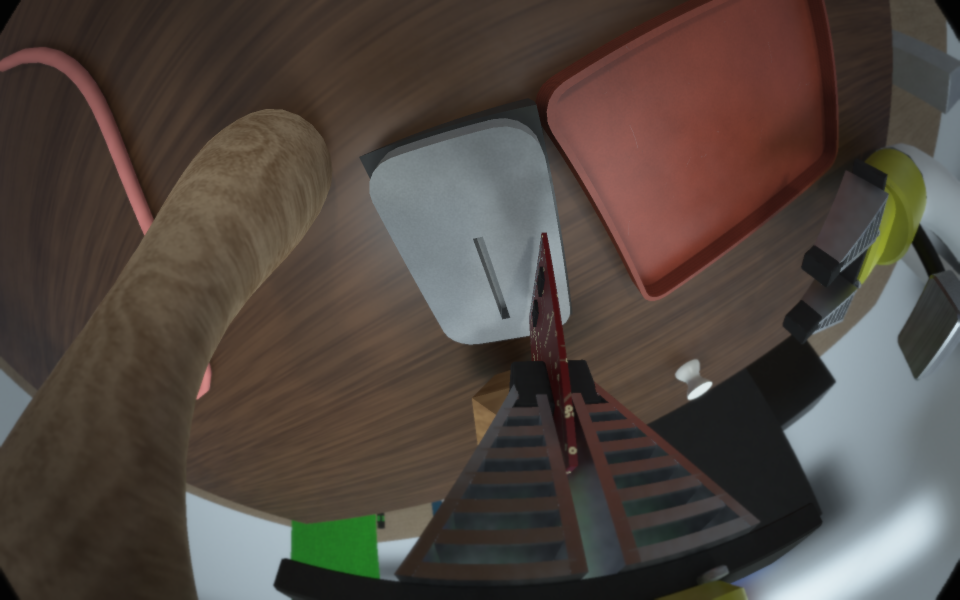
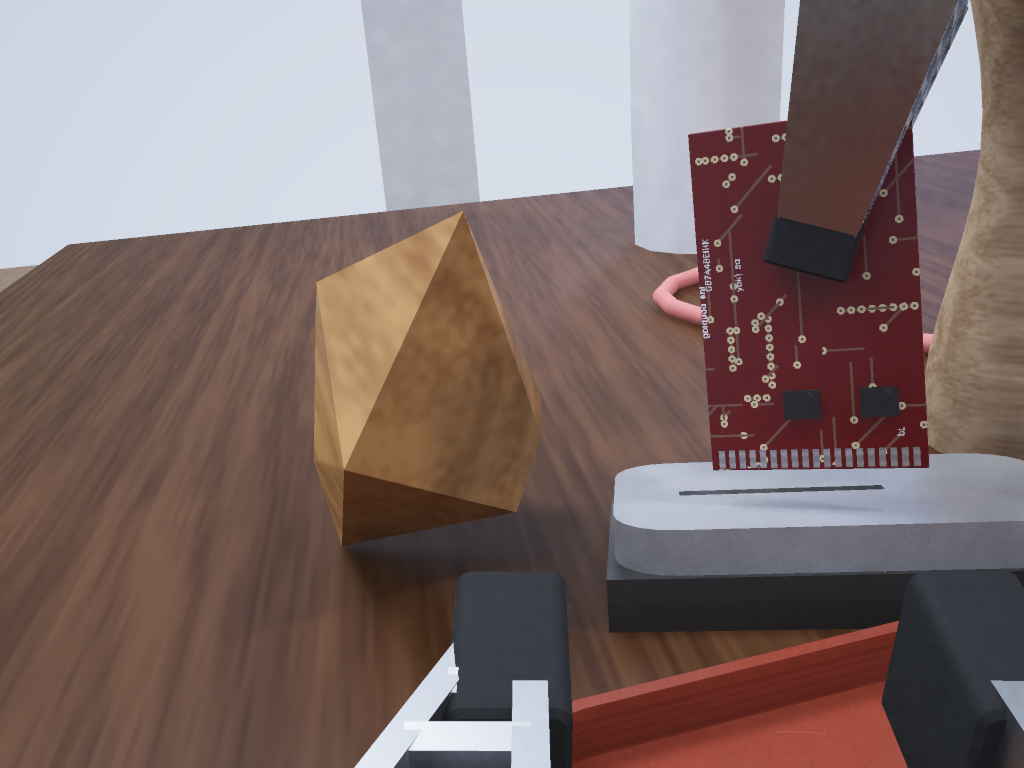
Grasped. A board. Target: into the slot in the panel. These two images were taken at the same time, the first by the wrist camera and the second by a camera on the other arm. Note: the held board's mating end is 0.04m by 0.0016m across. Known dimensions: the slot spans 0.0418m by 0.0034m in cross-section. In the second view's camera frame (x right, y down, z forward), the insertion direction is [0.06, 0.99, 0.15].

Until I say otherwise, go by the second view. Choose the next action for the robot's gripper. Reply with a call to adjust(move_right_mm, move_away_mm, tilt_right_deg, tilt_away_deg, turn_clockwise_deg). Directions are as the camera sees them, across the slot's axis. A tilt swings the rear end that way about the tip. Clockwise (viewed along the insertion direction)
adjust(-7.3, 15.2, 2, -1, -16)
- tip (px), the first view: x=536, y=280
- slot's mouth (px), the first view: x=493, y=282
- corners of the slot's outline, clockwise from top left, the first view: x=472, y=238, x=482, y=236, x=510, y=317, x=502, y=319
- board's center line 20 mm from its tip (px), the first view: x=542, y=328
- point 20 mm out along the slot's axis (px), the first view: x=494, y=324
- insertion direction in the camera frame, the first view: [0.02, -0.72, 0.70]
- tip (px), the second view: x=817, y=468
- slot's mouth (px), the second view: x=779, y=490
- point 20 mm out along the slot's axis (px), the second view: x=777, y=396
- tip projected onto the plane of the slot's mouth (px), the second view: x=818, y=510
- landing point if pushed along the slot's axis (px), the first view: x=534, y=264
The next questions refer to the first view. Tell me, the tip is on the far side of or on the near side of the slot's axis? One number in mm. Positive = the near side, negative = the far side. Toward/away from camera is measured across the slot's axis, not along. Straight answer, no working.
7.3
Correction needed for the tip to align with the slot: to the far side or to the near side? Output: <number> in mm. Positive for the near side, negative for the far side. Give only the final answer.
-7.3
